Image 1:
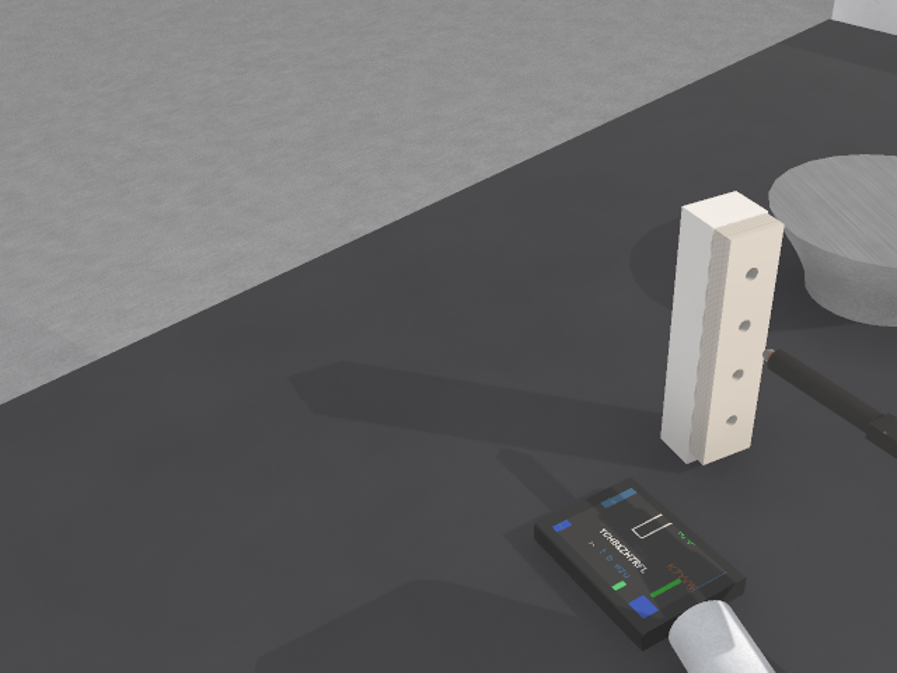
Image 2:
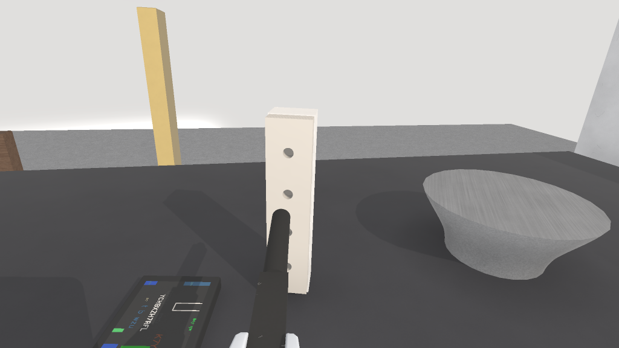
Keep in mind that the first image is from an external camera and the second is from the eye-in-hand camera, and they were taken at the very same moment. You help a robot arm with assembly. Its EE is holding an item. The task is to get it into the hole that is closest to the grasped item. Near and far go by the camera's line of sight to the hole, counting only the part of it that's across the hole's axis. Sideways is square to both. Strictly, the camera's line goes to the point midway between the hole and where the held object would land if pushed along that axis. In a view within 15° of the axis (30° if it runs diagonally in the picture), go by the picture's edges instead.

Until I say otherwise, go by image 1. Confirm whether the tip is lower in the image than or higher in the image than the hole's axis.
Lower
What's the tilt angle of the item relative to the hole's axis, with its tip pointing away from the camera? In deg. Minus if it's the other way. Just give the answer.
-5
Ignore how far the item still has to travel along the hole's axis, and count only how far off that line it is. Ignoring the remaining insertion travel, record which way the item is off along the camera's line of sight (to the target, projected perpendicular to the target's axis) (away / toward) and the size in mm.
Away, 2 mm
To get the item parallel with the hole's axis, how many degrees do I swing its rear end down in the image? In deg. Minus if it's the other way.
4
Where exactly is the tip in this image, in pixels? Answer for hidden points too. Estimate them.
(765,352)
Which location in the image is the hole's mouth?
(744,326)
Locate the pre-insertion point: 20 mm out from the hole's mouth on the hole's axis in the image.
(781,355)
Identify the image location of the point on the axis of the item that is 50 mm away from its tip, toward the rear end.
(881,428)
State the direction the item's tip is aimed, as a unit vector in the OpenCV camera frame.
[-0.53, -0.47, 0.71]
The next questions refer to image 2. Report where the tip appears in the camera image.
(281,211)
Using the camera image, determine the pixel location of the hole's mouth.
(287,194)
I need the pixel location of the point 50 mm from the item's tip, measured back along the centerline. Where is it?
(273,283)
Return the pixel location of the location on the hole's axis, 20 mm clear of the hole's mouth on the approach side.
(281,212)
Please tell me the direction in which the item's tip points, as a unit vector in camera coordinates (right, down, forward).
[-0.03, -0.36, 0.93]
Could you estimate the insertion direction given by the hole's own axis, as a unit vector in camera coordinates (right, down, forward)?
[0.09, -0.35, 0.93]
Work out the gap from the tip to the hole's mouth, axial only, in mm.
13 mm
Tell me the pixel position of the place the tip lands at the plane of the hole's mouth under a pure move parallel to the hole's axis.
(286,200)
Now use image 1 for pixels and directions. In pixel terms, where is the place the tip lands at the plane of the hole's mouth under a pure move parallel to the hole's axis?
(741,334)
